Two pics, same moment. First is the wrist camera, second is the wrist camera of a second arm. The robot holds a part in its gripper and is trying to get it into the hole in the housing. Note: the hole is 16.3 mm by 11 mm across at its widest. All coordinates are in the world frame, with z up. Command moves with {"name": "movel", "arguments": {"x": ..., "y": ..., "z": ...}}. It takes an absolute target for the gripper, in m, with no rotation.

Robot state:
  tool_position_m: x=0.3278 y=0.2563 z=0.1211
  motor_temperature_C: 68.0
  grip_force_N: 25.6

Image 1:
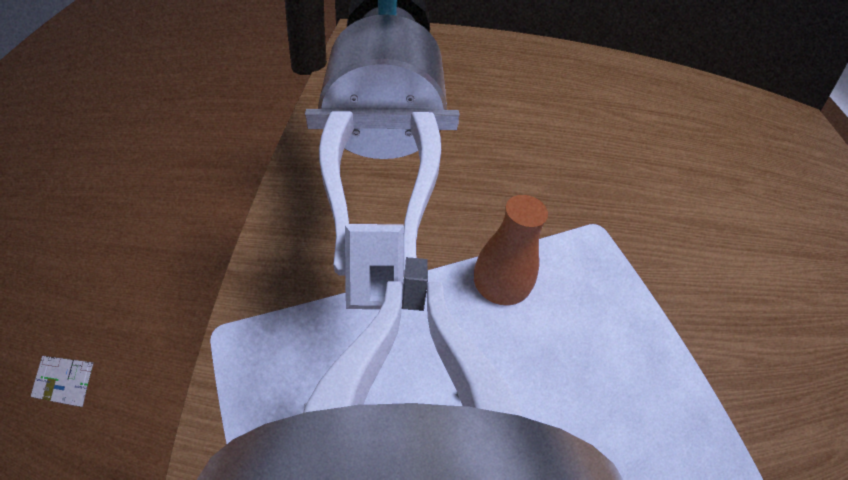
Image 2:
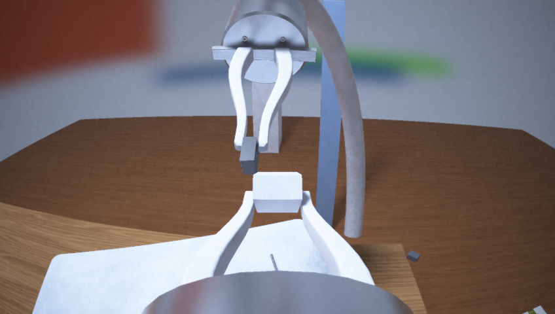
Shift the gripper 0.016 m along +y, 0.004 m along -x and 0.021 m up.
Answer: {"name": "movel", "arguments": {"x": 0.3238, "y": 0.2723, "z": 0.1421}}
